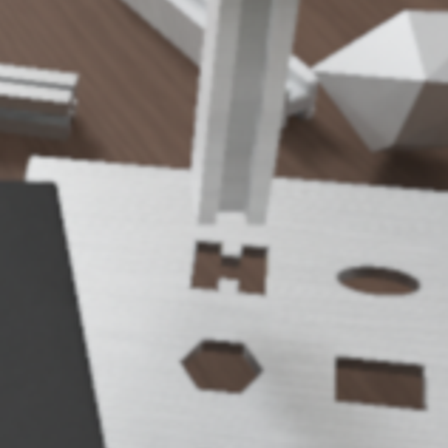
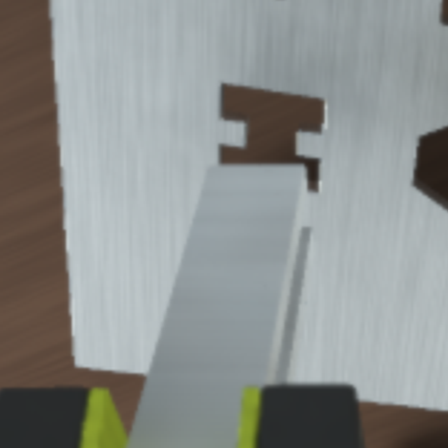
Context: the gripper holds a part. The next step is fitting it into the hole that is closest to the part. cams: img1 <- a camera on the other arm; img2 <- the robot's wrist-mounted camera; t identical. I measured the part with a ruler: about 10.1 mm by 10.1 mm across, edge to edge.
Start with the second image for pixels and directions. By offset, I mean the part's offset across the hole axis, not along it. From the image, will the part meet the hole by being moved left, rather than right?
Yes
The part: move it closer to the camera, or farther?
Closer
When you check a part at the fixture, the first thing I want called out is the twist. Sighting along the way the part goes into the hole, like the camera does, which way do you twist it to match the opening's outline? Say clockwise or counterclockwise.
clockwise
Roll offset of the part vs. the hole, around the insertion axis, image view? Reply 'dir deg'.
ccw 10
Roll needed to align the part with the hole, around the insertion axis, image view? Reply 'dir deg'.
cw 10
